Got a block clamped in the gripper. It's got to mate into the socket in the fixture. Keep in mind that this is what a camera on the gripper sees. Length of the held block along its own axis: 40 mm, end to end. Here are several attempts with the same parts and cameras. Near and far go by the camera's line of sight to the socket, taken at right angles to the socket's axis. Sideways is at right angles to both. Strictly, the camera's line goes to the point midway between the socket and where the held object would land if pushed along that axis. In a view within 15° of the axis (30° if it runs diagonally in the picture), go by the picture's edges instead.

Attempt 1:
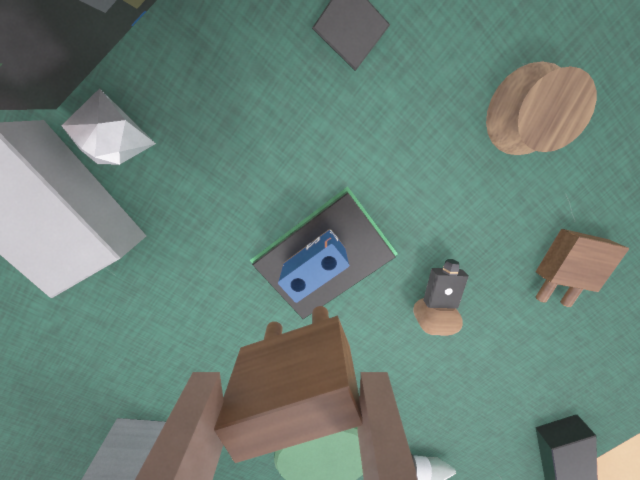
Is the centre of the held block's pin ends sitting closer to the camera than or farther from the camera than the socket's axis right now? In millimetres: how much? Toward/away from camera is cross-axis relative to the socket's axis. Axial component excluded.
4.2 mm farther

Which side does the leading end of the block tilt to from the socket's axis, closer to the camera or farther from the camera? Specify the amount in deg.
2° farther

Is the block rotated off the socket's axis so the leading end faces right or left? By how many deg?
1° left

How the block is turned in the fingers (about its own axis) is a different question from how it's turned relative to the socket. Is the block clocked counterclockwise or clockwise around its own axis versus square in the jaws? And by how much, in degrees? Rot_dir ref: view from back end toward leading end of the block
20° counterclockwise
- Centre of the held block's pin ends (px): (297, 319)
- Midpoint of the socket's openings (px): (313, 274)
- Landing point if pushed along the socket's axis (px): (301, 282)

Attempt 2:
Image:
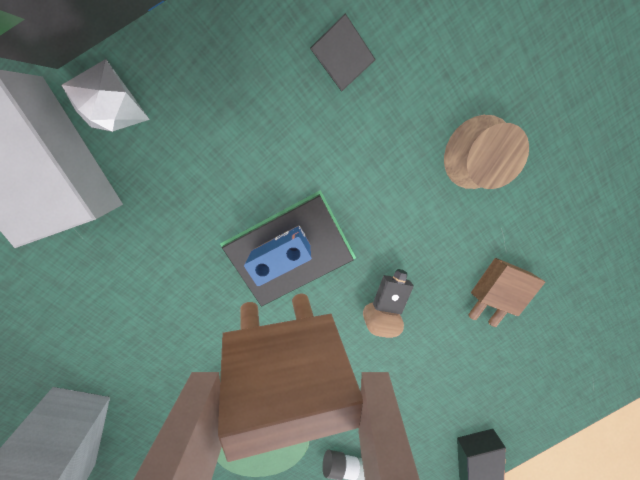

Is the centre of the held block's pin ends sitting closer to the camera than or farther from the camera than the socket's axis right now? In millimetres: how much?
2.9 mm closer

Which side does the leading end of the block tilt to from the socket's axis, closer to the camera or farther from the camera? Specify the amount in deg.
12° closer

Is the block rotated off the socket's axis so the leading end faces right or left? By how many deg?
13° left

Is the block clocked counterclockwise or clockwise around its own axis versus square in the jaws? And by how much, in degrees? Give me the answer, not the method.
0°
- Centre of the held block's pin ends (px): (274, 302)
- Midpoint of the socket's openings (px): (277, 262)
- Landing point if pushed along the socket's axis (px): (283, 257)

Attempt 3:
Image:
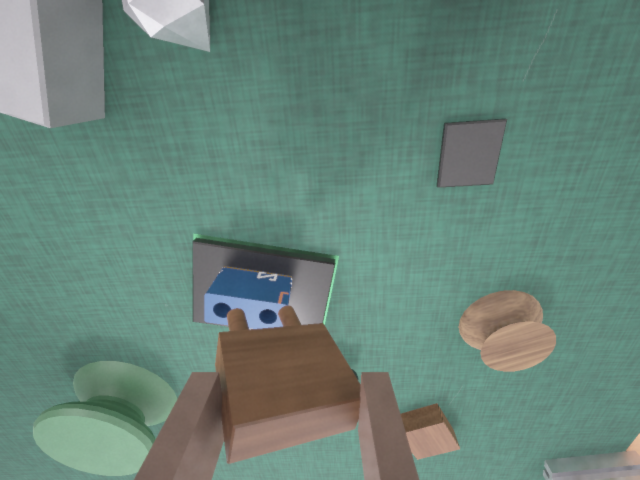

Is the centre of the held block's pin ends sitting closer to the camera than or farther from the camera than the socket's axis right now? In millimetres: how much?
8.7 mm closer

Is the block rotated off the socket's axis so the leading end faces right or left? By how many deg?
23° left

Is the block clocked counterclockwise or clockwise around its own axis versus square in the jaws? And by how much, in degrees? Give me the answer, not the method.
14° clockwise
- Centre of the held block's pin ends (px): (261, 312)
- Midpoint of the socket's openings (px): (245, 313)
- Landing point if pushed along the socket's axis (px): (265, 298)
